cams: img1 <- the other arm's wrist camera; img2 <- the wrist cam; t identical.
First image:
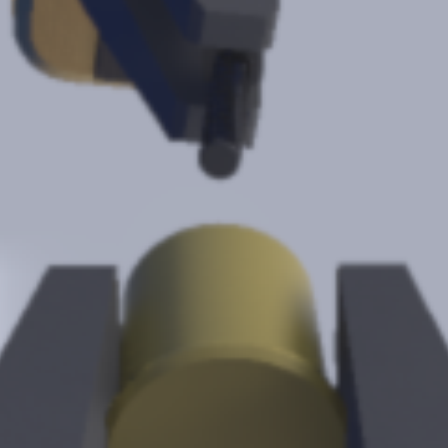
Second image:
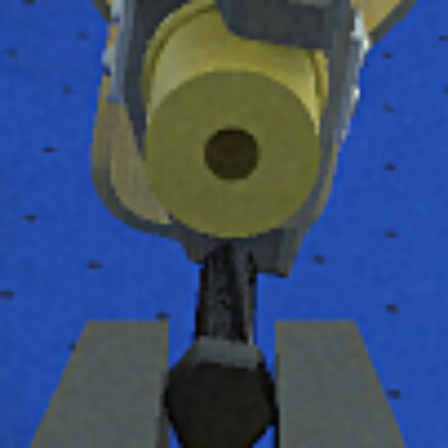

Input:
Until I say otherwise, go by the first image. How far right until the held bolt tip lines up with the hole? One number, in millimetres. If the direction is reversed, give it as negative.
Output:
-1.2

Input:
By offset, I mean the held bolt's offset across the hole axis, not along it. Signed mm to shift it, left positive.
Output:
1.2 mm

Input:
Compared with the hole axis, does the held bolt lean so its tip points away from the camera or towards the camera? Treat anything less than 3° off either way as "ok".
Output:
ok

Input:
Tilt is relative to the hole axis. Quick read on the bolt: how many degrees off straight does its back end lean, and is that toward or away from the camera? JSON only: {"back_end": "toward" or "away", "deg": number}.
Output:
{"back_end": "away", "deg": 1.6}

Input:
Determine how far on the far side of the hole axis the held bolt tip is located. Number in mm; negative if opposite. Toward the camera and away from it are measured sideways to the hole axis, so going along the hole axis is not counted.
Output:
0.2

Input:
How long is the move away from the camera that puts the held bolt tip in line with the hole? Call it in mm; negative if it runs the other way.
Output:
-0.2

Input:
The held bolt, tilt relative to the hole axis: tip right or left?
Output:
Left

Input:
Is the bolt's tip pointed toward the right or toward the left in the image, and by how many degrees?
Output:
Toward the left, 5.1°

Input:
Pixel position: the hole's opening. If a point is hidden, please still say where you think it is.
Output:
(218, 308)

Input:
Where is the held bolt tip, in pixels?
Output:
(219, 161)

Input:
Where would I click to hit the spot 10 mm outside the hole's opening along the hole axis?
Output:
(214, 257)

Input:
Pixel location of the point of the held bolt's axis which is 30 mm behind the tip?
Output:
(232, 63)

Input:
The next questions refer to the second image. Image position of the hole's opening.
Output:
(231, 154)

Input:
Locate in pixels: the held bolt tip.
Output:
(228, 266)

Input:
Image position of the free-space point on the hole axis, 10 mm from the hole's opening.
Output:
(230, 188)

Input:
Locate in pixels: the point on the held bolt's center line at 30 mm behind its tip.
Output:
(220, 389)

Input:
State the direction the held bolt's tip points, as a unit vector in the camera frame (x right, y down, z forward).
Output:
[0.02, -0.30, 0.95]

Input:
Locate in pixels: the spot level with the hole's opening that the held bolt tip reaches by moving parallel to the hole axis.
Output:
(232, 143)

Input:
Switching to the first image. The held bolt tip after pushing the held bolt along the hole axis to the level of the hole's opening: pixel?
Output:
(230, 309)

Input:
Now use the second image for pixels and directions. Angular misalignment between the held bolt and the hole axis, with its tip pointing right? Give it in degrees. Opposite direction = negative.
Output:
0.6
